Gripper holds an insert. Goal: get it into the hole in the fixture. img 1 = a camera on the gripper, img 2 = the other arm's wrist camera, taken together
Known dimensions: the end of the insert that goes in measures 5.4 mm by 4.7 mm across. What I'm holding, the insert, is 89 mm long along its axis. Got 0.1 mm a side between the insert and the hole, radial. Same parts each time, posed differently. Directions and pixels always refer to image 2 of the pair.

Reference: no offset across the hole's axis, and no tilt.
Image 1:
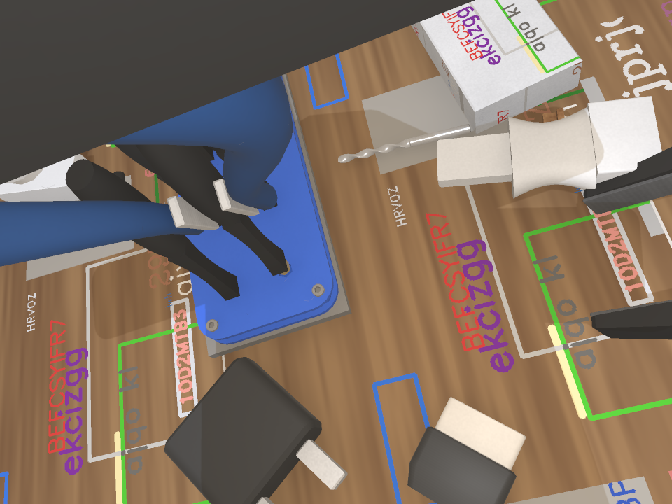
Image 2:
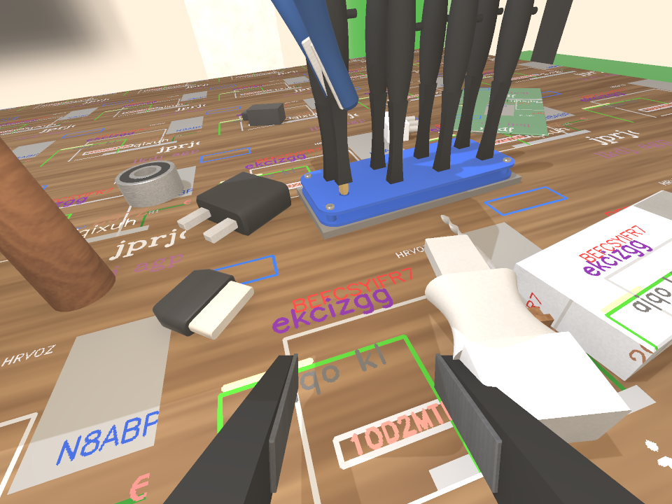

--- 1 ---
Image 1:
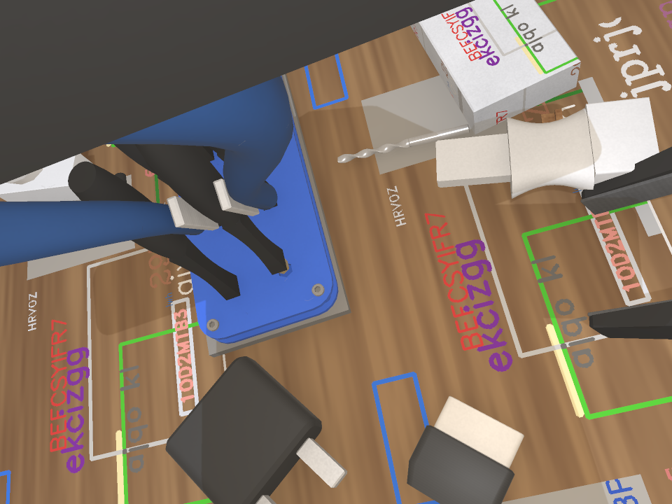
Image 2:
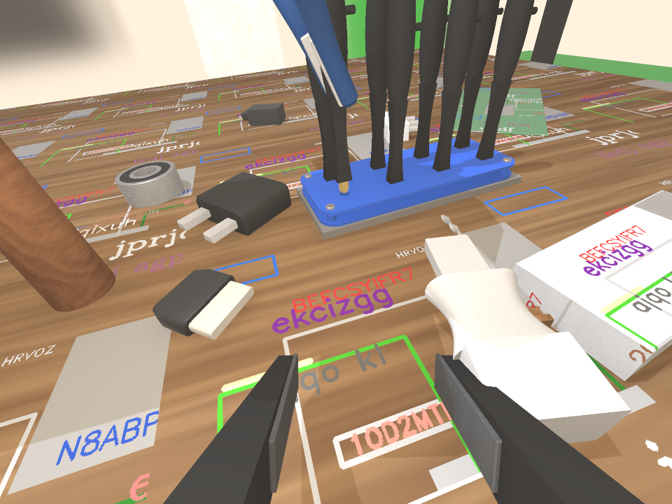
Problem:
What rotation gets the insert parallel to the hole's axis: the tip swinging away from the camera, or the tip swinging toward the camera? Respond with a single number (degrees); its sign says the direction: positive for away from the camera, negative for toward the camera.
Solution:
0
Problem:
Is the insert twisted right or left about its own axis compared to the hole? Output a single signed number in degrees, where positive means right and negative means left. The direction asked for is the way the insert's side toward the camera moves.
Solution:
0
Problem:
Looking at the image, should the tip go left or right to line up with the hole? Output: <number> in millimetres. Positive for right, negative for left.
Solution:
0
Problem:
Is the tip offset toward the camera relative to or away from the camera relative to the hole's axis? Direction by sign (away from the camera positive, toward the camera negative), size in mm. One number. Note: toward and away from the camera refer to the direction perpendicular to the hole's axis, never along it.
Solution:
0
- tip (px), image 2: (344, 191)
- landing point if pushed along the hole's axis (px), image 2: (344, 193)
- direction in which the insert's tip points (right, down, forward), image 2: [0.09, 0.76, 0.64]

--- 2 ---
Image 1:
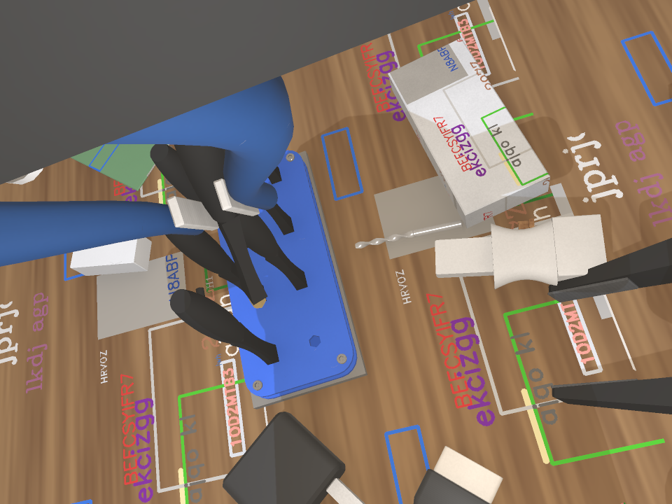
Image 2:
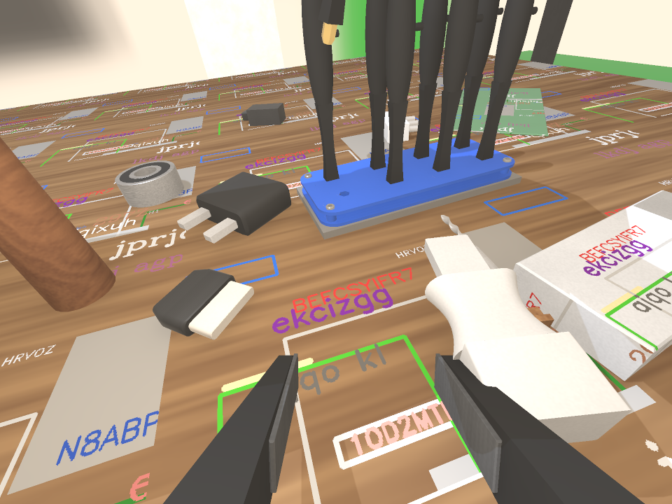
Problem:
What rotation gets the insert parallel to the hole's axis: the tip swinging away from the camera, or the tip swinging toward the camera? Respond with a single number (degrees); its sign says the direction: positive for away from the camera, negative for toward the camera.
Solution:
-7
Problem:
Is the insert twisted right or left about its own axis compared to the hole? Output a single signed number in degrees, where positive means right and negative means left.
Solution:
23
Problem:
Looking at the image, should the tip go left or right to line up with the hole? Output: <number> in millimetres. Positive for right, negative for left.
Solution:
2
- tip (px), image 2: (327, 43)
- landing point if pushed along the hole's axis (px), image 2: (340, 194)
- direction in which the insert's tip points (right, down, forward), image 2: [-0.21, 0.68, 0.70]
